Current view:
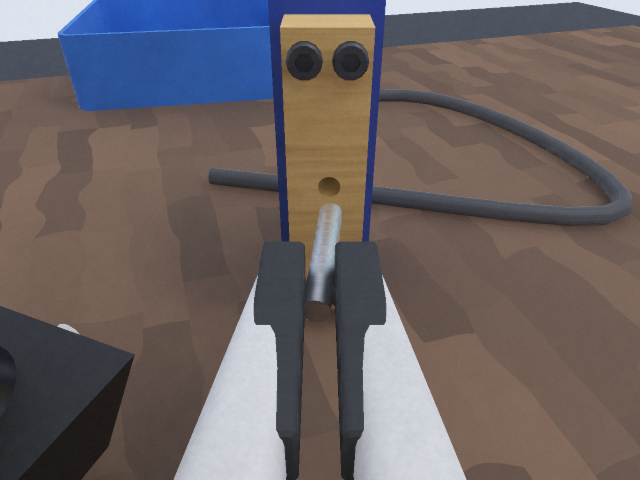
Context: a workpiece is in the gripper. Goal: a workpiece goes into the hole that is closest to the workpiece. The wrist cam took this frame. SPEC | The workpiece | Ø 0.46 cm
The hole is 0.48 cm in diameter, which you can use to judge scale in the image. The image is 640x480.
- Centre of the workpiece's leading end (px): (330, 212)
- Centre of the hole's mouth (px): (329, 187)
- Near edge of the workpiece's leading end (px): (330, 203)
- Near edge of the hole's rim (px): (328, 177)
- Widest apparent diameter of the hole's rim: 23 px
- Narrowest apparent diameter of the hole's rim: 20 px
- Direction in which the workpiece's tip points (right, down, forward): [0.10, -0.58, 0.81]
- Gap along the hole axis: 8.0 mm
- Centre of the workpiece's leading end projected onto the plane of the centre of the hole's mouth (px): (330, 193)

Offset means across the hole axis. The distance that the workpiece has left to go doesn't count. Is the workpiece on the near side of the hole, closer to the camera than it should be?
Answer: No

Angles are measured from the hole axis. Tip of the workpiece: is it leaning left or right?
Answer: Right.

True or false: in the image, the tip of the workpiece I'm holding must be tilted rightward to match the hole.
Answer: False
